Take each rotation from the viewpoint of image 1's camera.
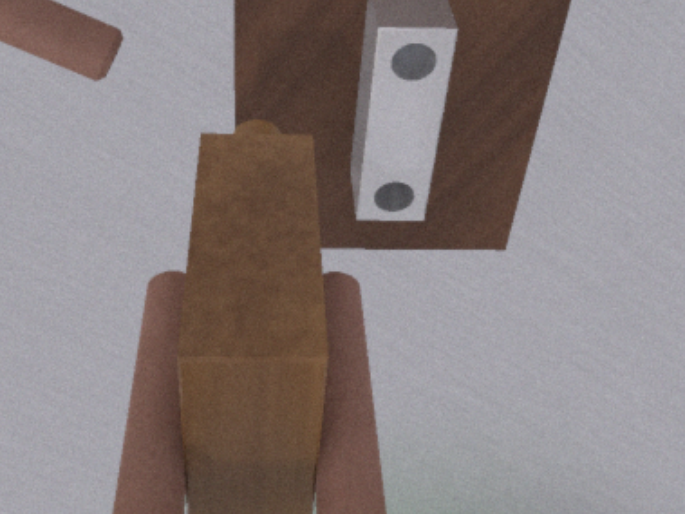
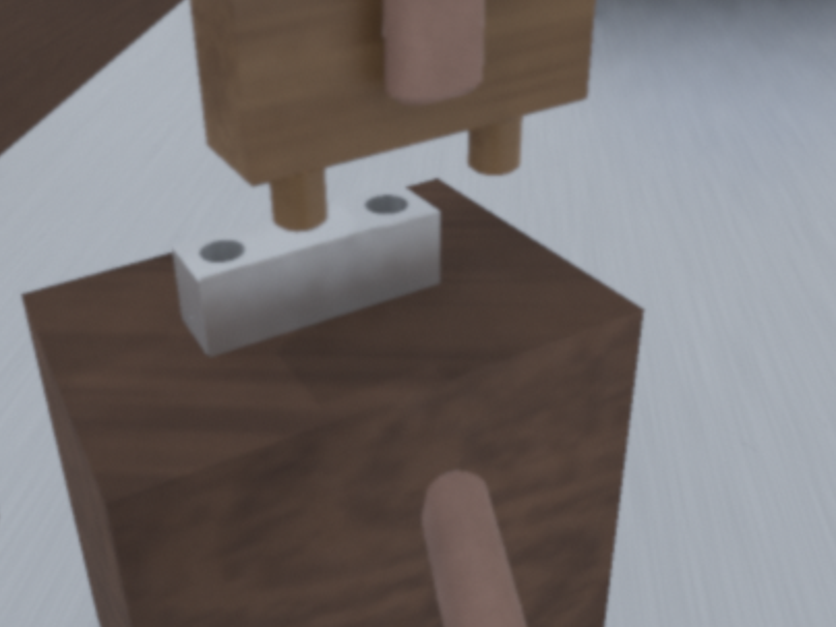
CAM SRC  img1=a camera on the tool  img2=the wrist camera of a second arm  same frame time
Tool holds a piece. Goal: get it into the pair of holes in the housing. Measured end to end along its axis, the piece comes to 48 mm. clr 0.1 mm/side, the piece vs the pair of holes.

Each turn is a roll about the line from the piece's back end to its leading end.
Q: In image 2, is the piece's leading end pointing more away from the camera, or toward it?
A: away

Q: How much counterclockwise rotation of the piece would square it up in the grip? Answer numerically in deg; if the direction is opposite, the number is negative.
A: 0
